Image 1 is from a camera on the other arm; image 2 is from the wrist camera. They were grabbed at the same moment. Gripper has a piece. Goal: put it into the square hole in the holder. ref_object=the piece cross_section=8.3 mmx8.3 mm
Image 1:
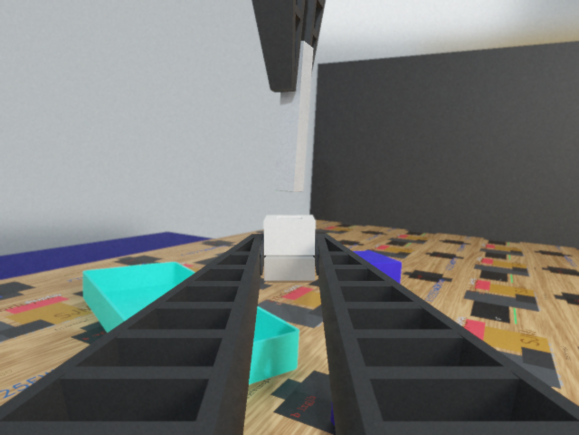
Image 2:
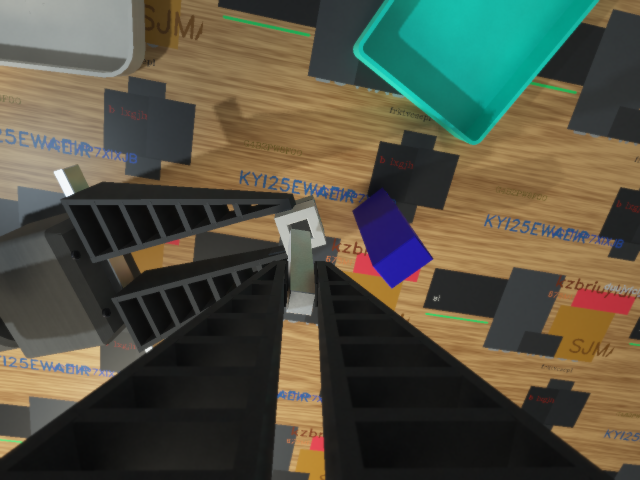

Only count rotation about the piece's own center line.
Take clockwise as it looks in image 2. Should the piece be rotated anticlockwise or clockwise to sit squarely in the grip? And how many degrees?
9° anticlockwise

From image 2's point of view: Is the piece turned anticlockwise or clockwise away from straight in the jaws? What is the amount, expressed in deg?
9° clockwise

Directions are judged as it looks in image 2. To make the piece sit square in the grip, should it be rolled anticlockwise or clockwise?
anticlockwise

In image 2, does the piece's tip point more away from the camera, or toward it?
away
